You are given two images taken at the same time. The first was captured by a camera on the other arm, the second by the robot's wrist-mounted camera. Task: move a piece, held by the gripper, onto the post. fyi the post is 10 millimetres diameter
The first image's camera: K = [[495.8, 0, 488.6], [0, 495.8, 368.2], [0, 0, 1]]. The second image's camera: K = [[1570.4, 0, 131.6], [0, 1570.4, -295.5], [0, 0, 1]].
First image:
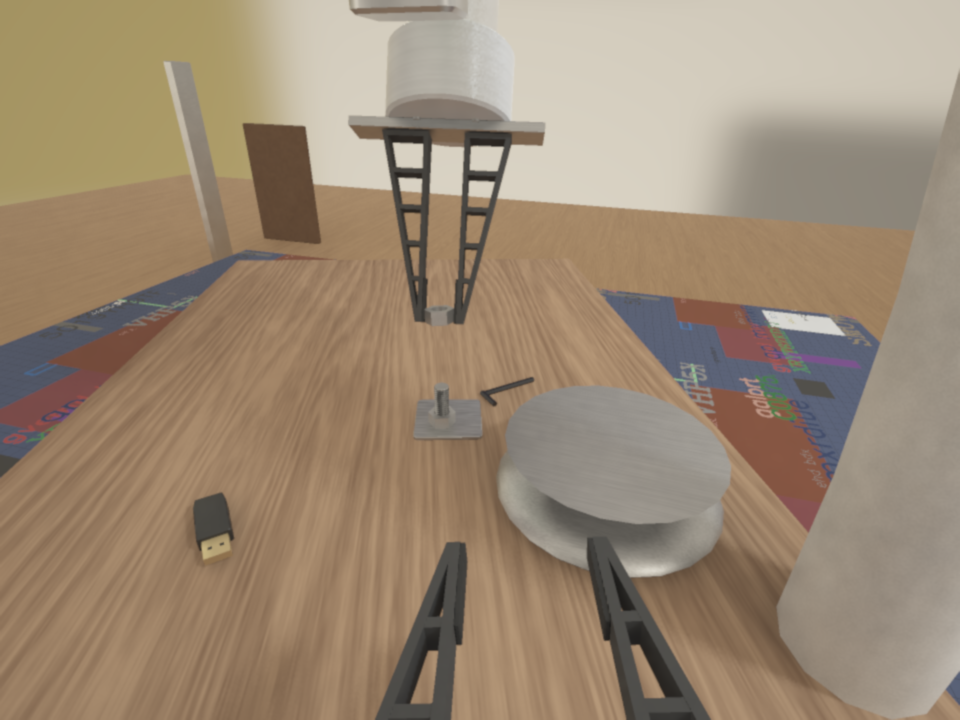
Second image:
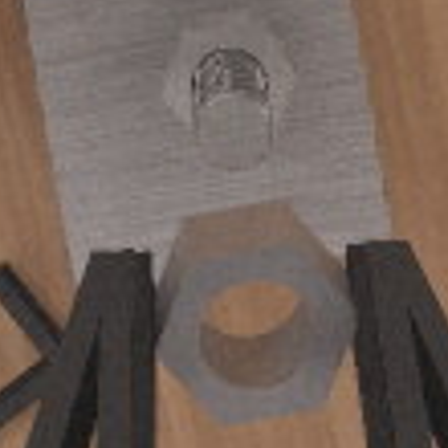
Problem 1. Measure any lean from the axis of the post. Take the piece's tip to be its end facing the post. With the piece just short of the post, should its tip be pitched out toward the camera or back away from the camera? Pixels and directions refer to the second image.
Back away from the camera
